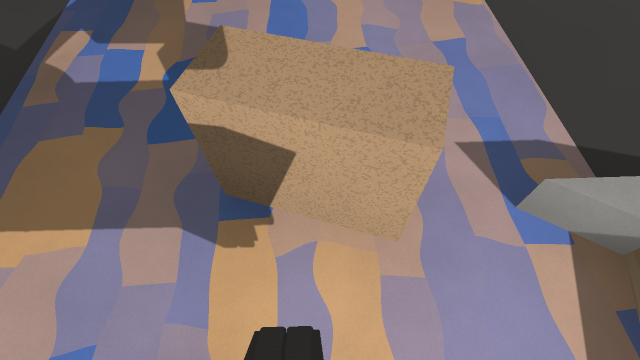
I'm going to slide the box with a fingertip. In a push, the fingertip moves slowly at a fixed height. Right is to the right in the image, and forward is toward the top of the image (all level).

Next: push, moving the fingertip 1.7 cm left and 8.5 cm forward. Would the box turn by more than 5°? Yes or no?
Yes

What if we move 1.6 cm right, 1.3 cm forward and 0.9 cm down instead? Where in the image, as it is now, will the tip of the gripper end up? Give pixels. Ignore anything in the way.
(345, 301)
